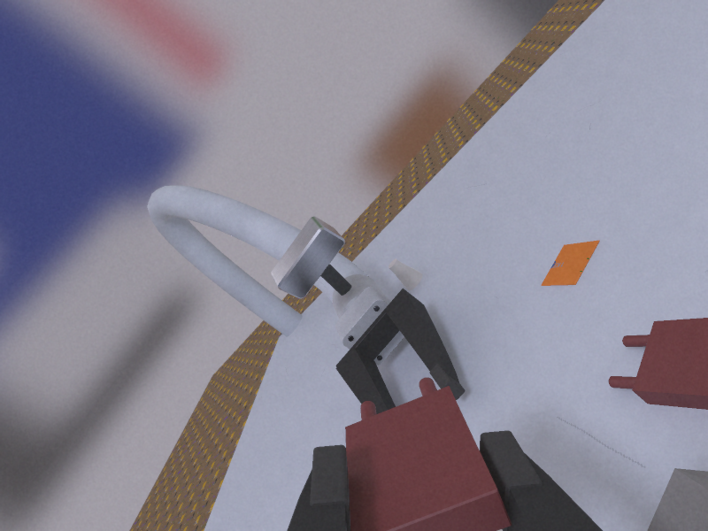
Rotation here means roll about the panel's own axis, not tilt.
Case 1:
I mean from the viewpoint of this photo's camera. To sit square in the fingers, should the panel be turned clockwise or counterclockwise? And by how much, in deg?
19° clockwise

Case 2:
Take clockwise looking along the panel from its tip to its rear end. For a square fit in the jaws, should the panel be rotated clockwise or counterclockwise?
counterclockwise

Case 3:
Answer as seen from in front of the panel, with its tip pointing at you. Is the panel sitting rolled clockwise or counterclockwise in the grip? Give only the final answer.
clockwise
